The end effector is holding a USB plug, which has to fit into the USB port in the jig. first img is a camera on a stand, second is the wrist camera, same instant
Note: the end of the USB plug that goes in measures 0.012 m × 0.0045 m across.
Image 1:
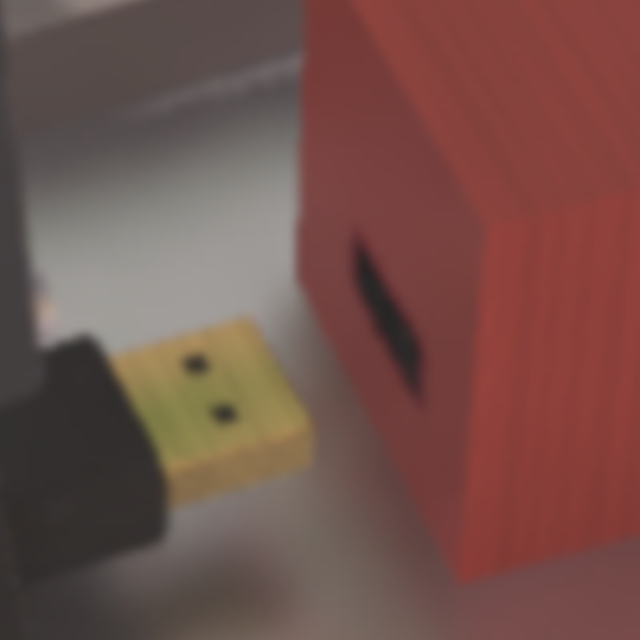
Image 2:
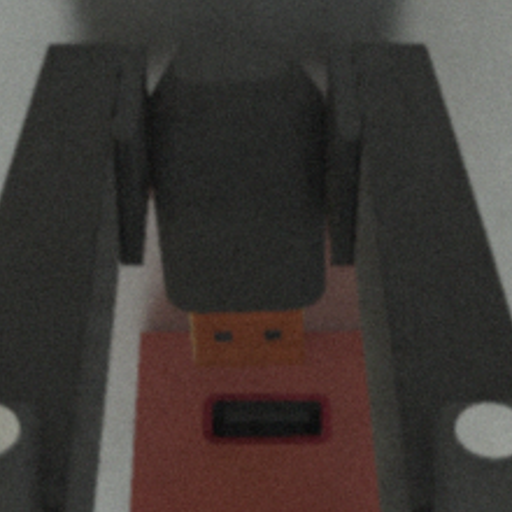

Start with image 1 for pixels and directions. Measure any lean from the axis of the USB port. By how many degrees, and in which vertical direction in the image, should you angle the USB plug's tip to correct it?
2° down
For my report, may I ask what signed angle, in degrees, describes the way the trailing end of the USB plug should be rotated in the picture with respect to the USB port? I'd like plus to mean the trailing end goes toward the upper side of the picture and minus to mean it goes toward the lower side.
+2°
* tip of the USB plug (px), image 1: (281, 389)
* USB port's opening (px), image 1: (387, 315)
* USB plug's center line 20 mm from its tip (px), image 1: (25, 466)
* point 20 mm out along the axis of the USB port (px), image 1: (130, 380)
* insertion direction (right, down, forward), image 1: [0.94, -0.19, 0.29]
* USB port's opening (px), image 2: (267, 418)
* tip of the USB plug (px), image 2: (249, 352)
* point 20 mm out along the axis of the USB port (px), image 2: (270, 307)
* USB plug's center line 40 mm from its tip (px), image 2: (232, 74)
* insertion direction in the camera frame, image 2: [0.00, 0.75, 0.66]
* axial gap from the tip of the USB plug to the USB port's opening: 9.0 mm
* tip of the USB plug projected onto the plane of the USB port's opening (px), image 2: (249, 399)
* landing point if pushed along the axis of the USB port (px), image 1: (396, 360)
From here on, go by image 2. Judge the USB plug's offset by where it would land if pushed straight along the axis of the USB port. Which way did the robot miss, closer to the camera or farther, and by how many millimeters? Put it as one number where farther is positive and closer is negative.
+2.7 mm
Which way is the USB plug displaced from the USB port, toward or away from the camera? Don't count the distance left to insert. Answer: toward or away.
away
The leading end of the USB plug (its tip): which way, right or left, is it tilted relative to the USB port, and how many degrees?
Right, 3°
